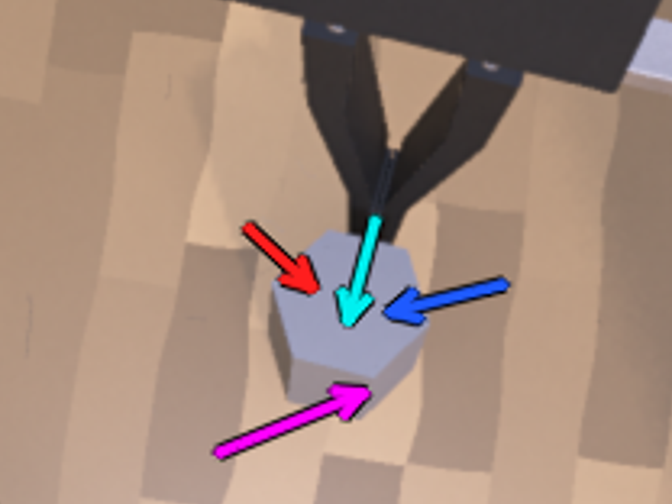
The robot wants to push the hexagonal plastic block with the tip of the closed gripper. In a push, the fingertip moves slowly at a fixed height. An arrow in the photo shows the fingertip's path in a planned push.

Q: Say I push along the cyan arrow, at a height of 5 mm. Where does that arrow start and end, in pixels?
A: From (375, 219) to (348, 320)

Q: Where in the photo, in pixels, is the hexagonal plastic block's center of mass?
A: (345, 328)

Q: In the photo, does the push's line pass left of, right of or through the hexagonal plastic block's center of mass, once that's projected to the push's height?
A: Through it

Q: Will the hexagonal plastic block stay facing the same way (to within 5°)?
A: Yes
